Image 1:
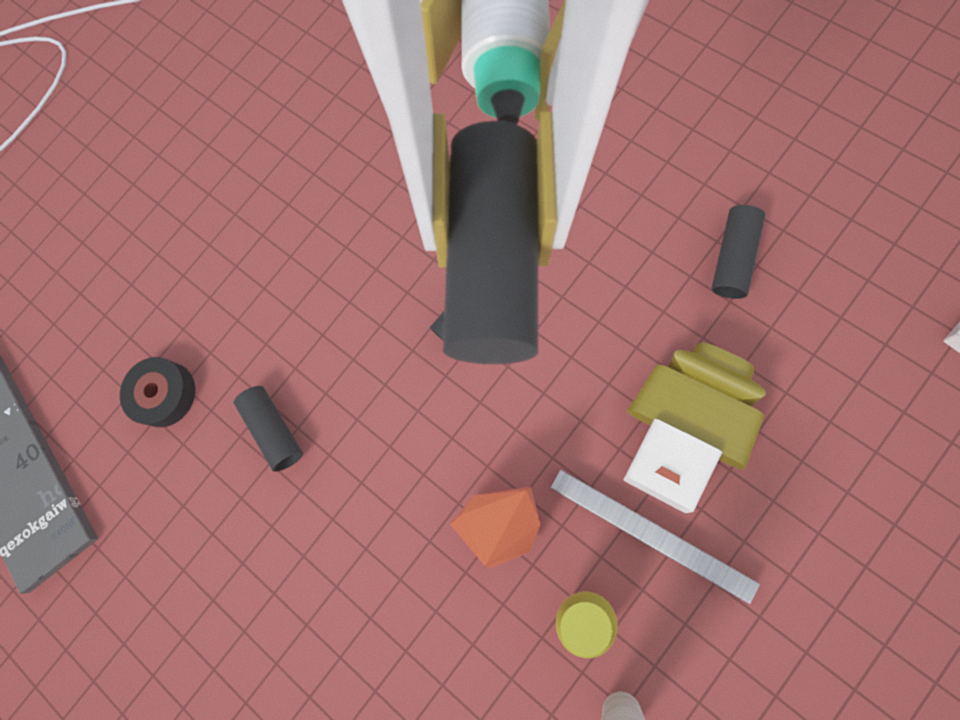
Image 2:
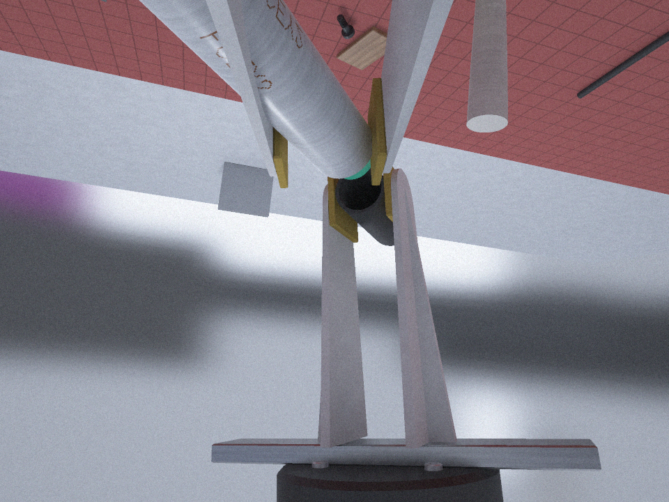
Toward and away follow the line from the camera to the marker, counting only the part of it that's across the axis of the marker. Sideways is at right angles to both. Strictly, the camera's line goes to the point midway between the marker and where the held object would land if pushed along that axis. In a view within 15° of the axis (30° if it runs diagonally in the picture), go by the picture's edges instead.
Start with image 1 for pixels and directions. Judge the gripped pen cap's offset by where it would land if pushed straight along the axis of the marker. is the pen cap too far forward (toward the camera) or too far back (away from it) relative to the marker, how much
too far forward, 3.9 mm
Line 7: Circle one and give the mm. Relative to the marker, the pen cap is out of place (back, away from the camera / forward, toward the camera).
Forward, toward the camera, 3.9 mm
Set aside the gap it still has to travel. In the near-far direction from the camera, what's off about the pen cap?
It's too near the camera.
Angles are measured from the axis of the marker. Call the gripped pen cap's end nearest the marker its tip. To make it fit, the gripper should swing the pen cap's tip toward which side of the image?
Left
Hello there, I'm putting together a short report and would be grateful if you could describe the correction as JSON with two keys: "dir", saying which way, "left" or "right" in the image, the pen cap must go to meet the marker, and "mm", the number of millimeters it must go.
{"dir": "right", "mm": 3.0}
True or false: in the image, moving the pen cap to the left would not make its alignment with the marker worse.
False
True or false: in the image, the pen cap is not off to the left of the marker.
False
